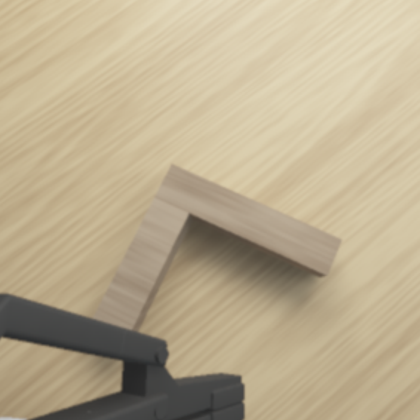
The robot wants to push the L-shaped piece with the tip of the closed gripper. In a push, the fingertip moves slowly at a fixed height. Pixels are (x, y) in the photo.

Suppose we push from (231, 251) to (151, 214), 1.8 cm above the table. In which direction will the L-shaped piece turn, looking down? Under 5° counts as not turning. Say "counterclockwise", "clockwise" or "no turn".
no turn

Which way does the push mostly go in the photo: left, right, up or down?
left
